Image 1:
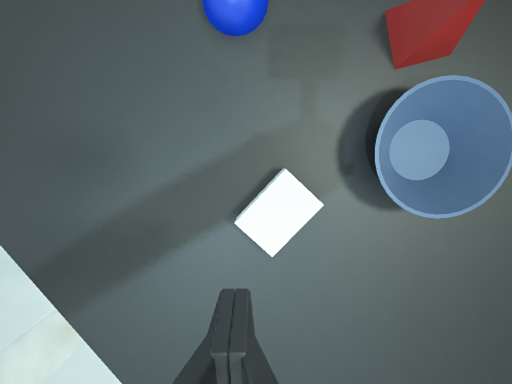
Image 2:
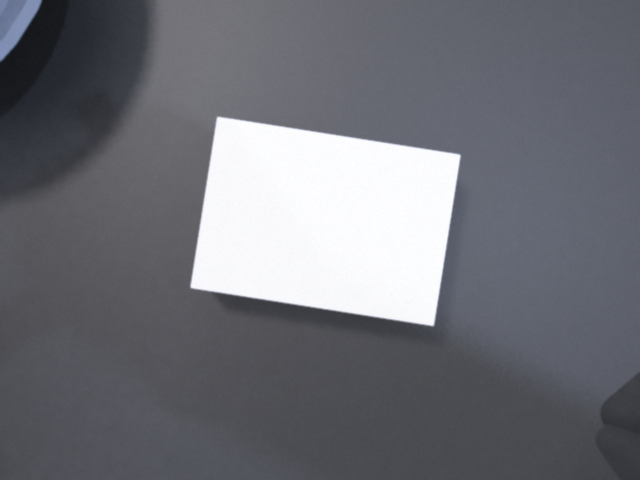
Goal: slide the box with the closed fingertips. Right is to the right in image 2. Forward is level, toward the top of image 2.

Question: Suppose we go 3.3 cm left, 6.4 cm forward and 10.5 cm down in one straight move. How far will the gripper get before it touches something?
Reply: All the way
